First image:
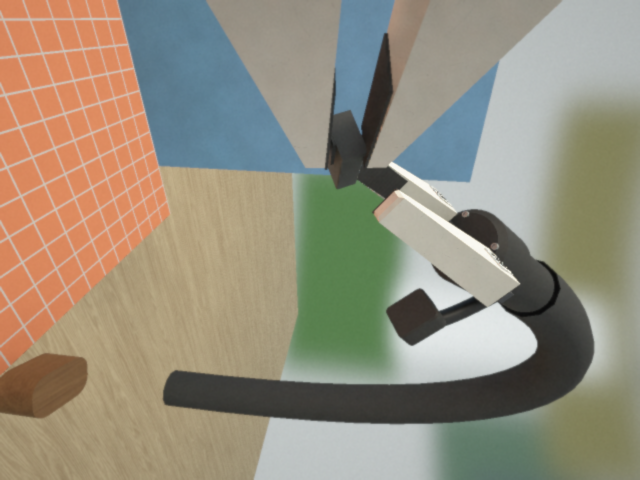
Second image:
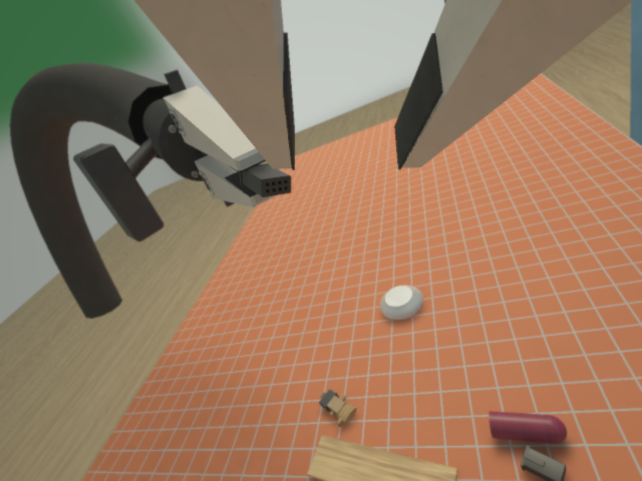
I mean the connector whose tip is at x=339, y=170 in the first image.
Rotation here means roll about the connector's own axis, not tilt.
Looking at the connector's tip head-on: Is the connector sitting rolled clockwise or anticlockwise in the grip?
Clockwise
